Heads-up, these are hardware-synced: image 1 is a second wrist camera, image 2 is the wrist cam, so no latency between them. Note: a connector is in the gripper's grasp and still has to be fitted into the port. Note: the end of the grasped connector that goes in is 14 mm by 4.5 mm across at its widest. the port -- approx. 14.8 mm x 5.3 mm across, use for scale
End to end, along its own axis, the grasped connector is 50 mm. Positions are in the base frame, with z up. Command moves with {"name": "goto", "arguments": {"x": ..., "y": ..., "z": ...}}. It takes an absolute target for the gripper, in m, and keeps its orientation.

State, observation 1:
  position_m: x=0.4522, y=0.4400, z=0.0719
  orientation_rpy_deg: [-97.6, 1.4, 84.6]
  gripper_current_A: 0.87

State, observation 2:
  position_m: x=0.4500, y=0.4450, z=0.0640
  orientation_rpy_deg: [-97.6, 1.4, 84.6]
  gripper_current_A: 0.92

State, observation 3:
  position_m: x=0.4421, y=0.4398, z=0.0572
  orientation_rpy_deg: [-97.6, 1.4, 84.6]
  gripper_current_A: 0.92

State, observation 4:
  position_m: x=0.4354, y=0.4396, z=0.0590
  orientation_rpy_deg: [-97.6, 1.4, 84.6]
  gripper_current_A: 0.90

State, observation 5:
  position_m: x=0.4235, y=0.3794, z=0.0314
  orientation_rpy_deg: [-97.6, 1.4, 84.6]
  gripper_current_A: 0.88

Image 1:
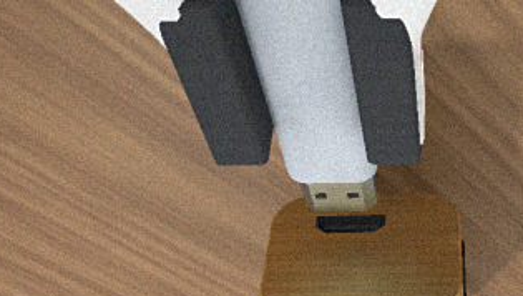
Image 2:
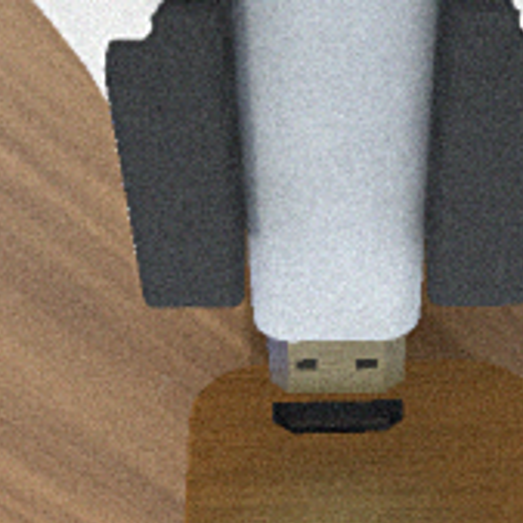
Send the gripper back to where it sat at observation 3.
{"name": "goto", "arguments": {"x": 0.4421, "y": 0.4398, "z": 0.0572}}
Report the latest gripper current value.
0.88 A
